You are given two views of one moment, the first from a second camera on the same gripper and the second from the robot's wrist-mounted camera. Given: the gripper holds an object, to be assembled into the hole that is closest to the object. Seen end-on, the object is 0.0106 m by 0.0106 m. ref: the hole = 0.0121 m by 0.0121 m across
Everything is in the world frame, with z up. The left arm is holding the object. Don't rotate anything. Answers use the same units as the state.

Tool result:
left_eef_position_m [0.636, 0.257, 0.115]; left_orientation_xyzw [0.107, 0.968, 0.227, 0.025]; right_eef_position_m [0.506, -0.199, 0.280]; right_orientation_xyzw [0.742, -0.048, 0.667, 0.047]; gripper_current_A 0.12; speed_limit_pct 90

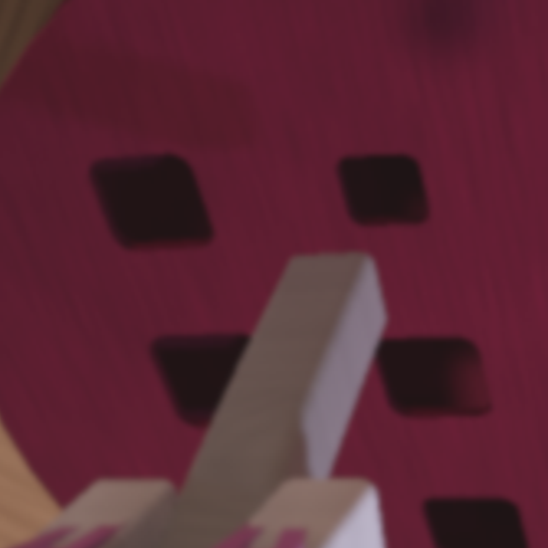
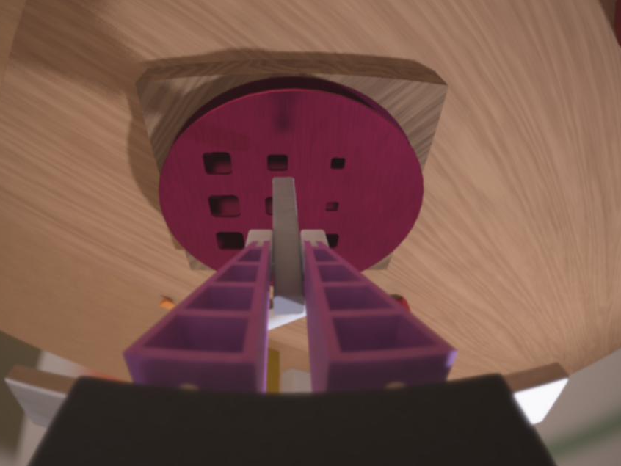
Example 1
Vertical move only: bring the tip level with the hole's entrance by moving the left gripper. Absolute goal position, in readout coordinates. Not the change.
[0.636, 0.257, 0.085]

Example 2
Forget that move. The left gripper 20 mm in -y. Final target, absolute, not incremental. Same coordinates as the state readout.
[0.636, 0.237, 0.115]

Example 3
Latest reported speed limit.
90%
